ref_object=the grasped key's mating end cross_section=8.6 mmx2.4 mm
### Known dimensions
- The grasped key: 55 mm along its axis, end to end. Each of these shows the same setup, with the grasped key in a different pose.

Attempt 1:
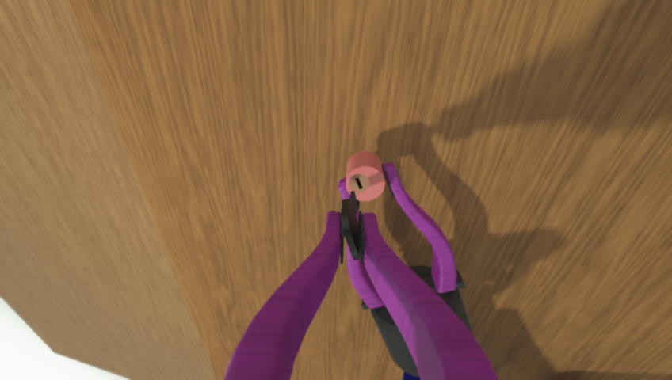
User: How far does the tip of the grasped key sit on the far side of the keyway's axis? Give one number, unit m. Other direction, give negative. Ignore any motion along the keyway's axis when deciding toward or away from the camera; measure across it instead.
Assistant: 0.0016
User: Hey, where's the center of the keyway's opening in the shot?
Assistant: [358, 183]
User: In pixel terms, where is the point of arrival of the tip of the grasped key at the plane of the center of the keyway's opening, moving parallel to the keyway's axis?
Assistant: [353, 185]

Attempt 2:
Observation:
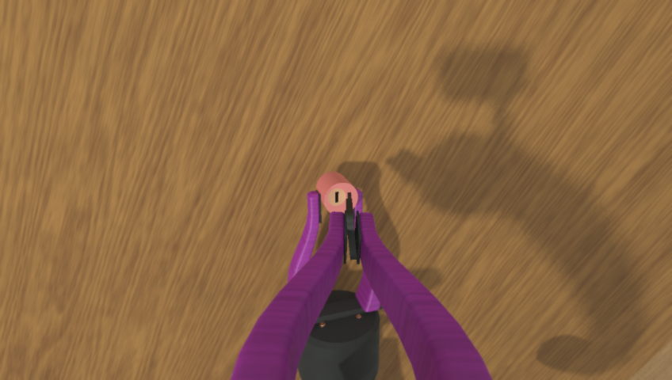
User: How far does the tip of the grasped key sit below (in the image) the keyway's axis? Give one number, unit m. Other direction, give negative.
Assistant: -0.0124
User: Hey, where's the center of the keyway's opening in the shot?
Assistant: [336, 197]
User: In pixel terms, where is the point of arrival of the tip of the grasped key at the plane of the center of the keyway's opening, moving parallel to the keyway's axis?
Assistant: [338, 181]

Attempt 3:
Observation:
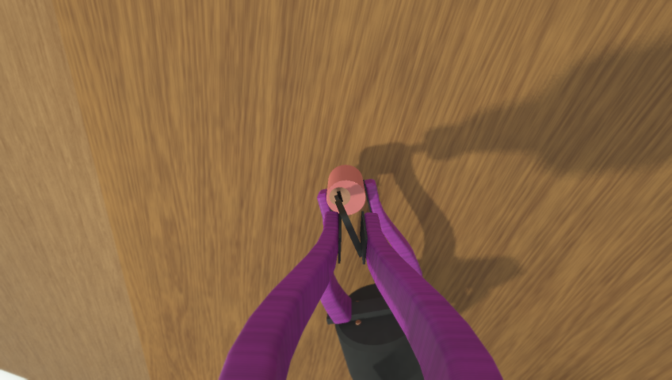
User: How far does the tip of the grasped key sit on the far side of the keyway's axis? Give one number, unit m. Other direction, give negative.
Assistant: -0.0029
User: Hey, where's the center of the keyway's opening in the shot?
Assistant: [339, 196]
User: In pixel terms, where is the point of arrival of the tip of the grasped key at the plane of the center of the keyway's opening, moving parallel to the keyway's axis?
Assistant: [336, 192]

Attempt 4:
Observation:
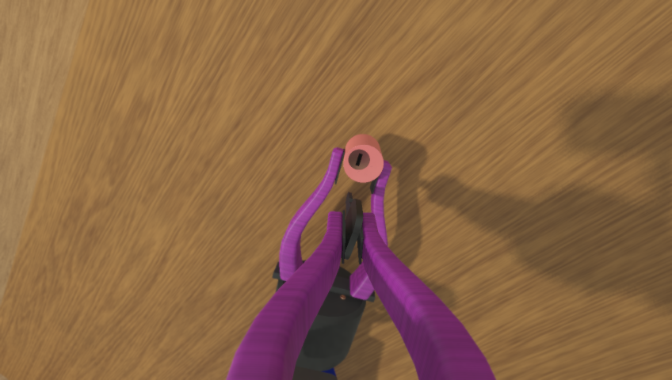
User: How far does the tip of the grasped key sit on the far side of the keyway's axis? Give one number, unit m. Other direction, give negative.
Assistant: 0.0201
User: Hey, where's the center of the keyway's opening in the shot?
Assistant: [359, 159]
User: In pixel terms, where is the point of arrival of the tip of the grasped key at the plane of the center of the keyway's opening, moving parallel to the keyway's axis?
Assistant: [349, 186]

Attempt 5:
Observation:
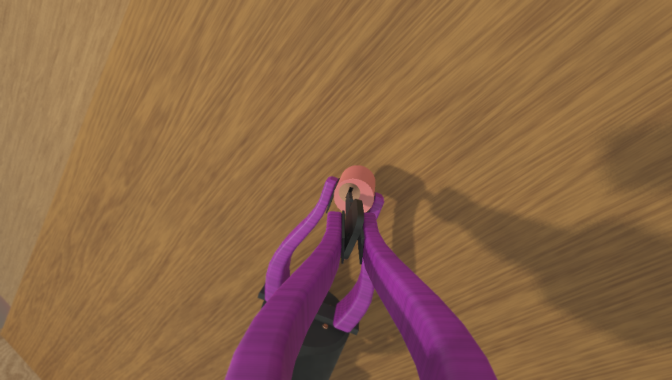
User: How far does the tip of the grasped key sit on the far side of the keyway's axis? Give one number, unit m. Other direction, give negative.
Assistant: 0.0001
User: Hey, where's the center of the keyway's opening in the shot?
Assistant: [349, 192]
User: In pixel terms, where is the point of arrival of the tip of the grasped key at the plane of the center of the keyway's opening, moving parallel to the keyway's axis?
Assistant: [349, 192]

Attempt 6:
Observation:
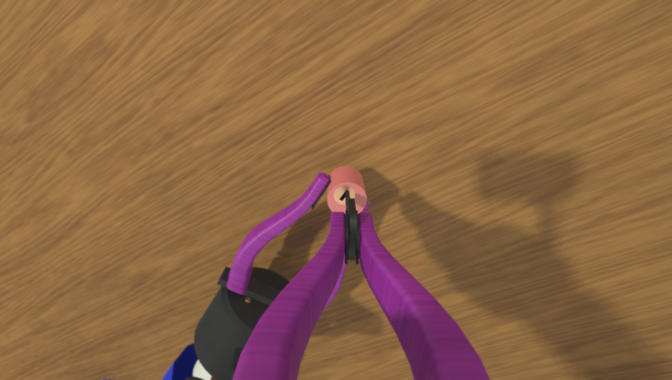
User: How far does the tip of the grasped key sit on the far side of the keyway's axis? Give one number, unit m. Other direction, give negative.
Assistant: -0.0028
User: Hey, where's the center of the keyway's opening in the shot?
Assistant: [344, 195]
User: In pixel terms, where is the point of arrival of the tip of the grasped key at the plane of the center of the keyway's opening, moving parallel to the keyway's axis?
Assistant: [347, 191]

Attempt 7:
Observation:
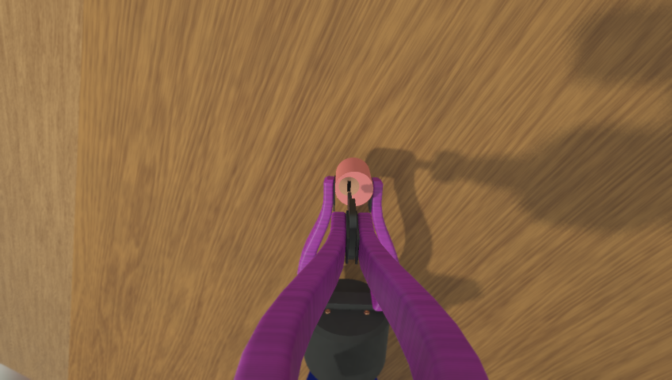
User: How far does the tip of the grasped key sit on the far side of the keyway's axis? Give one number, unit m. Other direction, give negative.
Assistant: 0.0000
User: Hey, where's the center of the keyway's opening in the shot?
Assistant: [349, 186]
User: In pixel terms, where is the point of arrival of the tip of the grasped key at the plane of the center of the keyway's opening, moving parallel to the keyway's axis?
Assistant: [349, 186]

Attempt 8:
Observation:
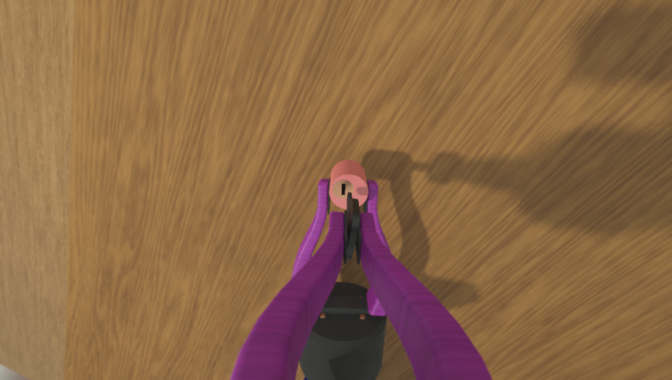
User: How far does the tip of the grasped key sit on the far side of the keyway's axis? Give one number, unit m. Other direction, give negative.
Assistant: -0.0002
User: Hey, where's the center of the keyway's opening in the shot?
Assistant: [343, 189]
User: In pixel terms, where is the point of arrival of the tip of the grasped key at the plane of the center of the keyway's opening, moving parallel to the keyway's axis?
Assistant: [349, 189]
